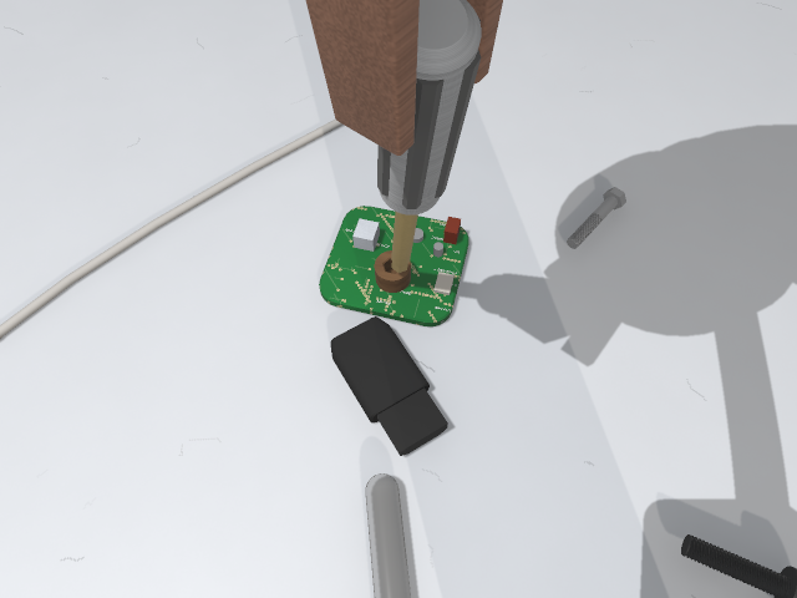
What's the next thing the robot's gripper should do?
Swing the held hex driver's back end 3° left and 17° away from the camera, pivoting on its leading end. Roll it 24° counterclockwise, as seen from its back end. Shift the held hex driver 3.1 mm left and 4.9 mm away from the camera. Then guide it straight in.
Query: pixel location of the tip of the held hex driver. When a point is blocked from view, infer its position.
[399, 265]
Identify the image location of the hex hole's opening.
[392, 265]
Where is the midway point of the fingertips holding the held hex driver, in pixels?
[413, 100]
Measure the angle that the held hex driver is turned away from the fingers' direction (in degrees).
17°
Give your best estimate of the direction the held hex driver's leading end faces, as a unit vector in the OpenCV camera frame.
[-0.06, 0.24, 0.97]
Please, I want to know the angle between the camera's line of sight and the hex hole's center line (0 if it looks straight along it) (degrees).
34°
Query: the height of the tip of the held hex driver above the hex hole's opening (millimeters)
7.4 mm
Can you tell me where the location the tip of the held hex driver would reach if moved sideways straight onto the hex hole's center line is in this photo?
[392, 255]
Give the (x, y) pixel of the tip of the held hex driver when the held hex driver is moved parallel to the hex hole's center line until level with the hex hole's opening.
[400, 274]
